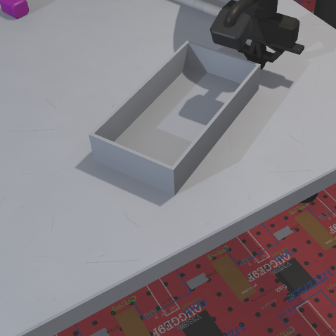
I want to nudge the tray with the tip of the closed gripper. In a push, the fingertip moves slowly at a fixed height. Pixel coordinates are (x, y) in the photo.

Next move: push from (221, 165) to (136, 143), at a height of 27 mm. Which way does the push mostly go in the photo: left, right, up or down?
left

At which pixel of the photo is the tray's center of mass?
(181, 114)

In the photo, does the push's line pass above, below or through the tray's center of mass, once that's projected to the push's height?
Below it

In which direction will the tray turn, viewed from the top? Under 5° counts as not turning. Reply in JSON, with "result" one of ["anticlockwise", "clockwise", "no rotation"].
{"result": "clockwise"}
